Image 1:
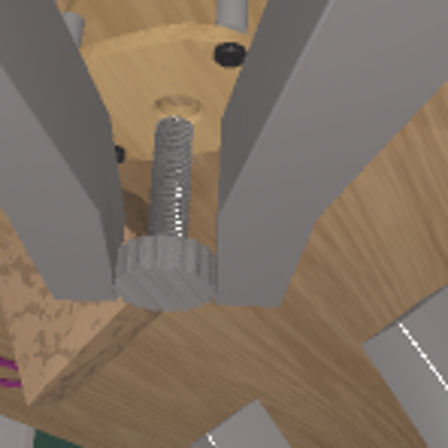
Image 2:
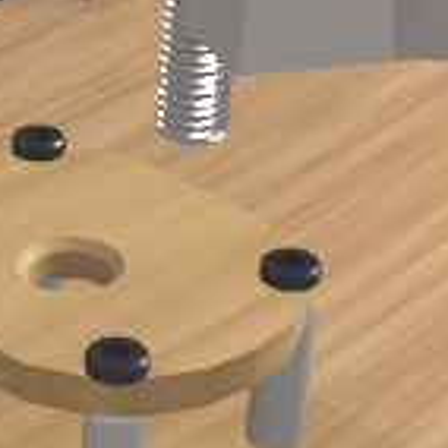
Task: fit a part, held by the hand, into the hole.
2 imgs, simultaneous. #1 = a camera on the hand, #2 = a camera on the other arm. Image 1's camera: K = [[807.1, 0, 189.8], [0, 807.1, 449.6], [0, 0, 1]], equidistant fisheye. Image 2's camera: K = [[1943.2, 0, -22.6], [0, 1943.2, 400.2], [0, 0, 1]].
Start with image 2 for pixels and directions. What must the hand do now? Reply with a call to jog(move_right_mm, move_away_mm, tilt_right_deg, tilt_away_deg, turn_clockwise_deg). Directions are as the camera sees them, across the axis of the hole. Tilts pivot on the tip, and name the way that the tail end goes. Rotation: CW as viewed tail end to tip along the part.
jog(-9.4, -4.0, -2, 0, 0)
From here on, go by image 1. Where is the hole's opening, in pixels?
(178, 110)
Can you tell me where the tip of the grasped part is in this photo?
(174, 126)
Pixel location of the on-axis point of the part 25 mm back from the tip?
(165, 269)
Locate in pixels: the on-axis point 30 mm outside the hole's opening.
(166, 266)
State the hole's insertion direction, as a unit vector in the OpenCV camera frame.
[0.06, -0.98, 0.21]
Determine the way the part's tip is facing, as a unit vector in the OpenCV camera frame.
[0.04, -0.97, 0.25]
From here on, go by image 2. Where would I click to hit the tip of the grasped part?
(190, 130)
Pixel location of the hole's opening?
(70, 263)
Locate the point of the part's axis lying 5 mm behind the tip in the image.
(196, 74)
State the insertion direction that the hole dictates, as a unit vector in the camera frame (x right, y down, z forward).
[0.01, 0.82, 0.57]
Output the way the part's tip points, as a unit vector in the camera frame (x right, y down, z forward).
[-0.03, 0.82, 0.58]
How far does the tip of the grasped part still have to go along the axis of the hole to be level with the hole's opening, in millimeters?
10.7 mm
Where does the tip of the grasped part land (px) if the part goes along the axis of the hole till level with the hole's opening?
(183, 243)
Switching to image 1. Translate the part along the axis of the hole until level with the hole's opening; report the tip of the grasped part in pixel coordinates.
(179, 73)
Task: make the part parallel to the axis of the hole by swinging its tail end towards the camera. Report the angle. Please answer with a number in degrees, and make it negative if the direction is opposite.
-2
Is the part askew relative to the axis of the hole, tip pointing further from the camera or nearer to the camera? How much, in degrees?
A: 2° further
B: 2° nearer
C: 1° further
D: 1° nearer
A
